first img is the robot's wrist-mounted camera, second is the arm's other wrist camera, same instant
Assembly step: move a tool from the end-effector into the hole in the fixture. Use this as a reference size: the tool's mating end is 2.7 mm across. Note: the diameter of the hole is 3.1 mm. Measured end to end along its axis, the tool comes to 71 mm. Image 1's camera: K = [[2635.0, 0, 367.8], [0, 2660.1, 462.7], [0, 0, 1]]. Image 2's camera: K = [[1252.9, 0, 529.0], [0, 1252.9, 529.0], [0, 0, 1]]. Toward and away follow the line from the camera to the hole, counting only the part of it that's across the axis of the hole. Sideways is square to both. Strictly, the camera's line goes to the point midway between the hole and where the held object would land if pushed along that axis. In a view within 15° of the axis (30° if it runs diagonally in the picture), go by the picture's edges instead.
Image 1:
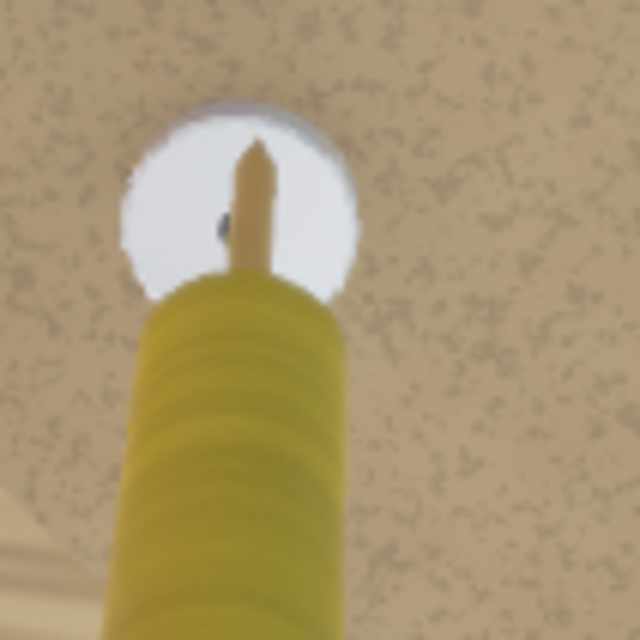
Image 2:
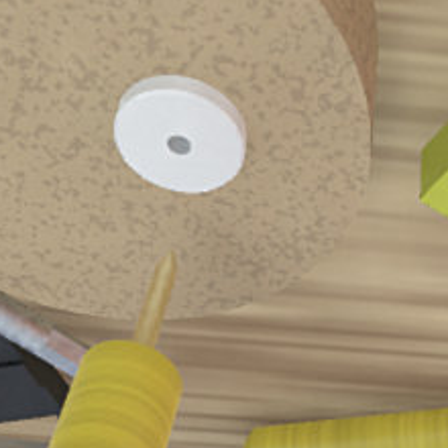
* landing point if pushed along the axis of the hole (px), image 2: (181, 204)
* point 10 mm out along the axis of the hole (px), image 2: (168, 199)
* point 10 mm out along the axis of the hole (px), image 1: (229, 289)
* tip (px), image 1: (257, 139)

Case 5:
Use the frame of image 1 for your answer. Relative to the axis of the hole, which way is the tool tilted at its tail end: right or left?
right

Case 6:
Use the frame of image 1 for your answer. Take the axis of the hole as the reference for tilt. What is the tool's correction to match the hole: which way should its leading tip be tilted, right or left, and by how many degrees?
Right, 3 degrees
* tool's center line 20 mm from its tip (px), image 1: (245, 310)
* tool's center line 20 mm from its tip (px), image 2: (140, 351)
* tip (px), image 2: (172, 251)

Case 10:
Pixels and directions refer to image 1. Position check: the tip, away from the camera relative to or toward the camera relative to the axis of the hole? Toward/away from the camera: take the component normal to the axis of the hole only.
toward

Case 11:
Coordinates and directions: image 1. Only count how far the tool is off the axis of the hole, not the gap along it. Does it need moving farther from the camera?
Yes.
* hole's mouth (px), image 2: (179, 145)
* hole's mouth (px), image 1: (239, 230)
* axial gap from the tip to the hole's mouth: 9 mm

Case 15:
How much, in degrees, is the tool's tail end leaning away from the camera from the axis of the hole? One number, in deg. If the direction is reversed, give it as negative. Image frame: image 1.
8

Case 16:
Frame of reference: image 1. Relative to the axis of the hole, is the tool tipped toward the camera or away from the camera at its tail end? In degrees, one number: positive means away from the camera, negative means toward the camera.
8
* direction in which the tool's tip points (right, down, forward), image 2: [0.00, -0.74, 0.67]
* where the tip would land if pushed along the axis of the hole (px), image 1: (266, 93)

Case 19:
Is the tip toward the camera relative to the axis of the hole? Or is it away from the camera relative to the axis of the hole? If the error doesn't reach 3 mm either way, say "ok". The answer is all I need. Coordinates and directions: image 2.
away

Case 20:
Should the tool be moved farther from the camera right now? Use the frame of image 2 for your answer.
No

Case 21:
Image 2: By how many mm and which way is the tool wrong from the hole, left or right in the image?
2 mm right
